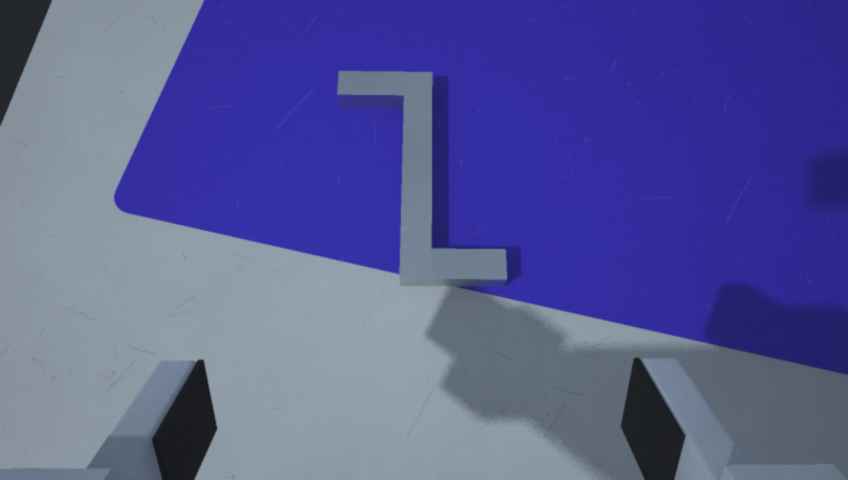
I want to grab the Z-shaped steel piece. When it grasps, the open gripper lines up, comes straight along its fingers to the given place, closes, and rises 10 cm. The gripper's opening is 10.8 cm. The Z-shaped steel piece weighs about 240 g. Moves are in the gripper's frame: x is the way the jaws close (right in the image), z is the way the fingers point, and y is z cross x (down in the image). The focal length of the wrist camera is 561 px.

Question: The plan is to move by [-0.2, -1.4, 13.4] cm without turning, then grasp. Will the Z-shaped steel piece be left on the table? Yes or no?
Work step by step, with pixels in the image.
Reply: Open fingertips: [298, 179] and [530, 179]
Their height above the table: 1.6 cm
Way in: clear.
The fingers overlap it by 0.6 cm from their tips.
Width at the pads: 1.3 cm
Once gripped, the pads press on it head-on.
Weight: about 240 g
Center of mass: [417, 173]
The pads can hold that.
Answer: No

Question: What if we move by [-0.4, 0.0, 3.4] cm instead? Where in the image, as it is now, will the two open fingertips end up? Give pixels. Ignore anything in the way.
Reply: [234, 322] and [577, 321]

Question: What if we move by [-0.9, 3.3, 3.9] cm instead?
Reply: [238, 394] and [548, 392]

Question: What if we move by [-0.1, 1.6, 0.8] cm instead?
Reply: [224, 421] and [603, 419]

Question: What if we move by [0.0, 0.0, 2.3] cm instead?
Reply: [237, 342] and [599, 340]

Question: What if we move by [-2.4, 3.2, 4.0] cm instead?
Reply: [195, 391] and [506, 389]

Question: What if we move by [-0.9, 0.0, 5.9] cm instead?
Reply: [241, 284] and [545, 283]

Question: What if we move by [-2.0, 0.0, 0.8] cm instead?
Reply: [148, 376] and [545, 374]

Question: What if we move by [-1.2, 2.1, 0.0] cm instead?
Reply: [180, 454] and [573, 452]
